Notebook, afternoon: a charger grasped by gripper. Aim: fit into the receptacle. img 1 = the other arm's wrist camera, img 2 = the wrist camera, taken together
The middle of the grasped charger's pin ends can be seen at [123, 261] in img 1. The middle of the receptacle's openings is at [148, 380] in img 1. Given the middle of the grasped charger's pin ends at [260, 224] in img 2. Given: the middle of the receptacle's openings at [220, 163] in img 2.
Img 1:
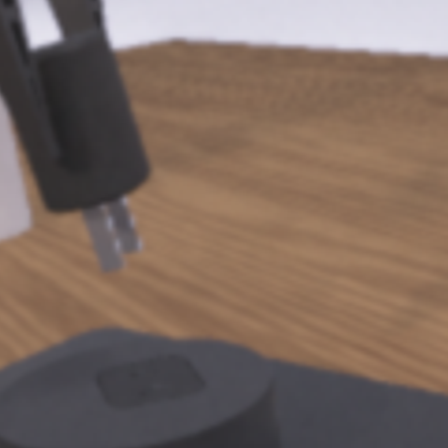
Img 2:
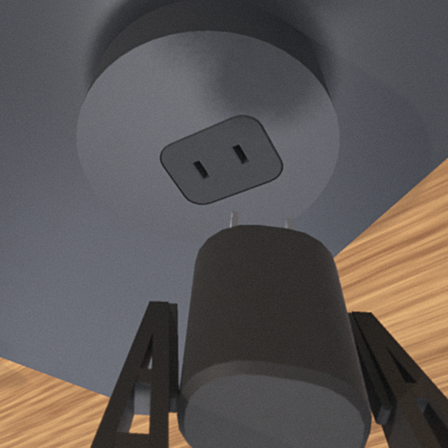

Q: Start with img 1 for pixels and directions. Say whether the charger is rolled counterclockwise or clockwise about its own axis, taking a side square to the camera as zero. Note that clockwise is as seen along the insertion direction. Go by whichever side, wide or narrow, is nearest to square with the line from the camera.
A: Clockwise
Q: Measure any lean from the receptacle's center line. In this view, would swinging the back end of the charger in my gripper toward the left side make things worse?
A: Yes
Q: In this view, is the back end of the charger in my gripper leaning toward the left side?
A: Yes
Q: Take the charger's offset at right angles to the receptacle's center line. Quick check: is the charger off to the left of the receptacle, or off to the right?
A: It's off to the left.
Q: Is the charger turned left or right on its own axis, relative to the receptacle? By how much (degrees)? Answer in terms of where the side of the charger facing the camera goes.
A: 32° left
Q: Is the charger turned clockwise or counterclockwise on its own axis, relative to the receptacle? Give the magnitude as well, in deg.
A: 32° clockwise
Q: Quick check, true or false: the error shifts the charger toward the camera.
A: False
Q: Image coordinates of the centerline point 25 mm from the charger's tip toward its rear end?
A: [90, 165]
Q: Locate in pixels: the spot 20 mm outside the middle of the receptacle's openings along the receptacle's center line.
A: [135, 308]
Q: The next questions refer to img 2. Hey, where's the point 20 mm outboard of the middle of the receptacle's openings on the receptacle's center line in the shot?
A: [221, 209]
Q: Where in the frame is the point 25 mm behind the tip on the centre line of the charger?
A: [264, 298]
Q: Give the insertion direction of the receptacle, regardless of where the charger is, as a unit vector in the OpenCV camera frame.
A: [0.11, -0.60, 0.80]
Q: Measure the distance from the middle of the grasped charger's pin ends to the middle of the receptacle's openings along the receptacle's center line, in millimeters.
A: 29.7
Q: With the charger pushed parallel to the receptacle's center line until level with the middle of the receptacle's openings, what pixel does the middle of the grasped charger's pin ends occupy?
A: [253, 151]
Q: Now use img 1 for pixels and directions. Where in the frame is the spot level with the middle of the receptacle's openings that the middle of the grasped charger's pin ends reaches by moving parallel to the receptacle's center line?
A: [143, 368]
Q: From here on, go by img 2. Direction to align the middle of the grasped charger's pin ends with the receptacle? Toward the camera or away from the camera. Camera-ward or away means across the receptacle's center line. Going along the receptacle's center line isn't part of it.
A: Away
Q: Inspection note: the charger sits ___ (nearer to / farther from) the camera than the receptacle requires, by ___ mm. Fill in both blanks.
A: Nearer to, 3.6 mm
